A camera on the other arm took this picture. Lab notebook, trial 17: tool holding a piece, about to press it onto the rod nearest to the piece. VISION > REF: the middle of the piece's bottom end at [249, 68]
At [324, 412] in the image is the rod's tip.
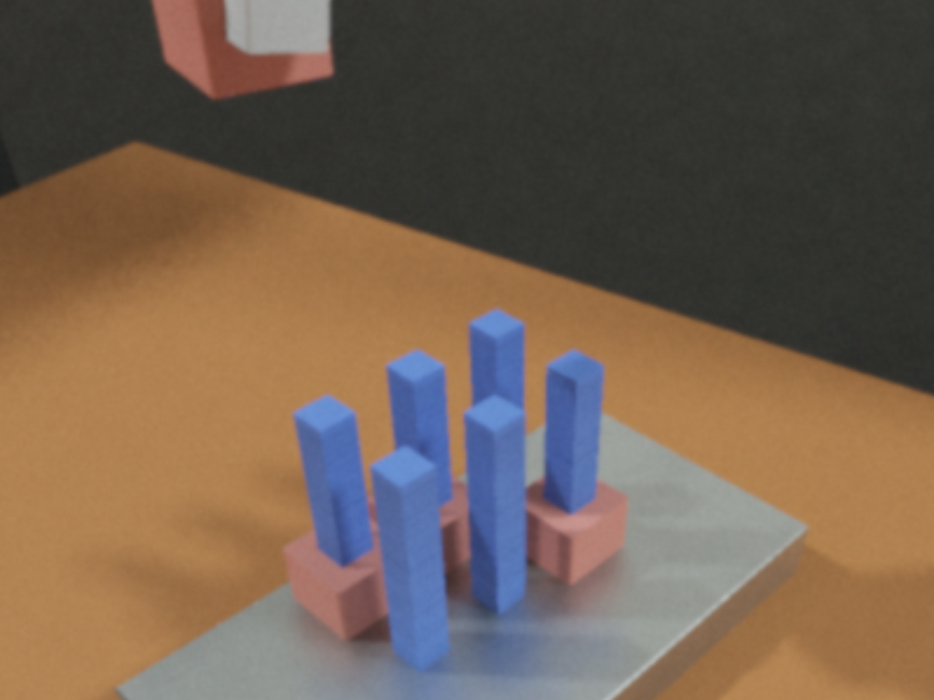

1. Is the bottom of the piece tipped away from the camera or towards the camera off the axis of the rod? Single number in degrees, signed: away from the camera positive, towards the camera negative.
0.4

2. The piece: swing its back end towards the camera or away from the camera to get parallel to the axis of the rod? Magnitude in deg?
away, 0.4°

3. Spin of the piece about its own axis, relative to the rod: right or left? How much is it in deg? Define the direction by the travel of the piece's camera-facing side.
left, 10.6°

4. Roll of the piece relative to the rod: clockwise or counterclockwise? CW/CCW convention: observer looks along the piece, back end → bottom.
clockwise

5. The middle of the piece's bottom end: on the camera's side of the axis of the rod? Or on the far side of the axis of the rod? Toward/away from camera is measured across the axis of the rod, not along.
far side

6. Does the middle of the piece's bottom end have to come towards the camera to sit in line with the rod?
yes

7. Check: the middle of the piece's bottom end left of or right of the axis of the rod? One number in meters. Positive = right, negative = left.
-0.0038

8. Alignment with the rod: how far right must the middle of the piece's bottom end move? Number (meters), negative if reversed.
0.0038

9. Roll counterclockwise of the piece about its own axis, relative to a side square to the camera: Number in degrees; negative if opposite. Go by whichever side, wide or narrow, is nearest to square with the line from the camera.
20.7
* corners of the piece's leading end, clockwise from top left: [164, 61], [280, 40], [335, 75], [213, 100]
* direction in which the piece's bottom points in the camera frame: [-0.02, 0.74, 0.68]
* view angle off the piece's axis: 72.1°

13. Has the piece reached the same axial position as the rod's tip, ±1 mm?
no
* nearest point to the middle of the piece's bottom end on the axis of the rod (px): [271, 80]
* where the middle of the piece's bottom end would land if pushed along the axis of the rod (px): [305, 396]
